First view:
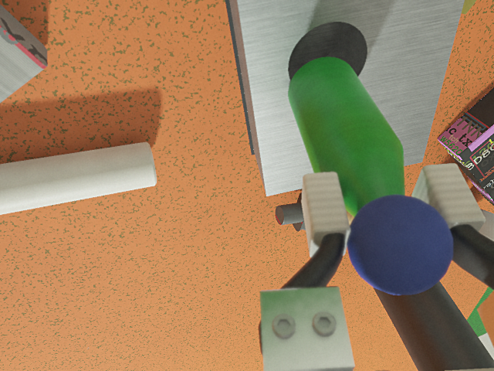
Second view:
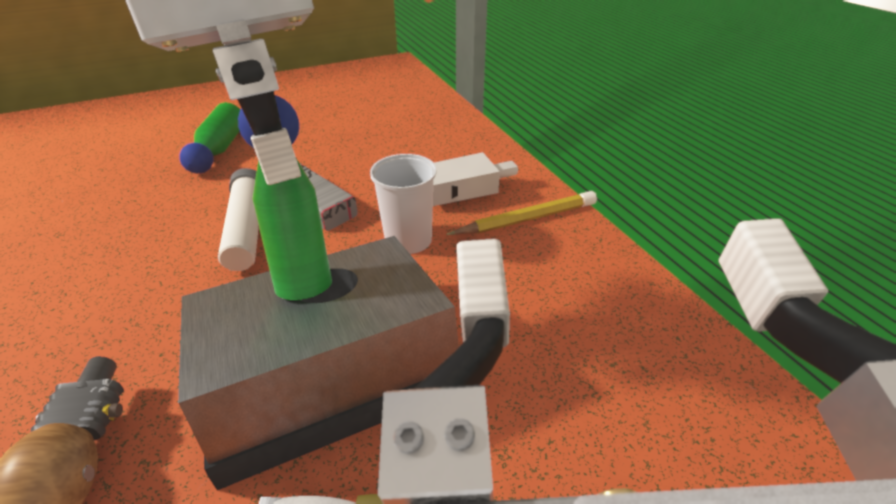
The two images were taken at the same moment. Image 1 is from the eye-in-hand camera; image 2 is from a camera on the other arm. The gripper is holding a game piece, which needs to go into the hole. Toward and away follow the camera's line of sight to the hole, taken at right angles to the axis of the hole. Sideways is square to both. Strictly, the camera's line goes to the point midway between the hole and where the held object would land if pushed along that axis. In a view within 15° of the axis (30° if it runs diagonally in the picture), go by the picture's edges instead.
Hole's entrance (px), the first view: [327, 62]
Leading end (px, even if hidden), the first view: [321, 89]
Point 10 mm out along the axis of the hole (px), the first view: [336, 75]
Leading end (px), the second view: [303, 286]
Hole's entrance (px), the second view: [326, 284]
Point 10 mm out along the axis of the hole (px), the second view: [322, 267]
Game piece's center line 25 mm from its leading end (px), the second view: [294, 239]
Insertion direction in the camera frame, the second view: [0.09, 0.87, 0.49]
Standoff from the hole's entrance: 0.14 cm
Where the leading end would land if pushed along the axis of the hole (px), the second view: [304, 288]
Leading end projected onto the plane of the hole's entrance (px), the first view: [320, 87]
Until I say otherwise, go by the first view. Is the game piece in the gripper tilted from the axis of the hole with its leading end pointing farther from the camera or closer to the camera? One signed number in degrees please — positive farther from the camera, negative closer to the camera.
5
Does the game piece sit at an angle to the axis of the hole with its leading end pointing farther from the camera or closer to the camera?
Farther
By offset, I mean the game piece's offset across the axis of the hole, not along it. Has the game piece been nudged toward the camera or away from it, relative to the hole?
Away from it
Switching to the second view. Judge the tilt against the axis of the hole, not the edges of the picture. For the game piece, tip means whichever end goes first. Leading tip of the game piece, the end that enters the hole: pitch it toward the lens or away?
Away
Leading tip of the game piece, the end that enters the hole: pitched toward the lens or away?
Toward the lens
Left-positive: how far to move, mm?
-10.5 mm
